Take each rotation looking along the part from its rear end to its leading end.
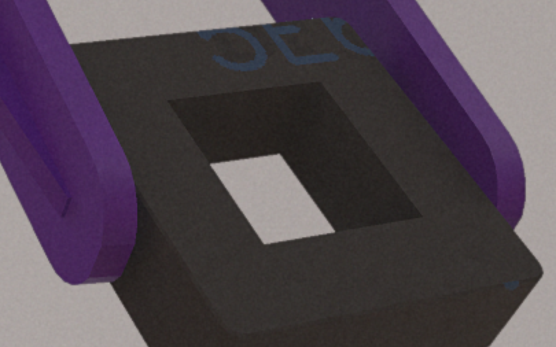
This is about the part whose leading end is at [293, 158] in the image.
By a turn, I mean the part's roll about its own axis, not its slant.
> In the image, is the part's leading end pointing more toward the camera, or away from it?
Toward
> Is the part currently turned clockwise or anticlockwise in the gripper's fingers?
Clockwise
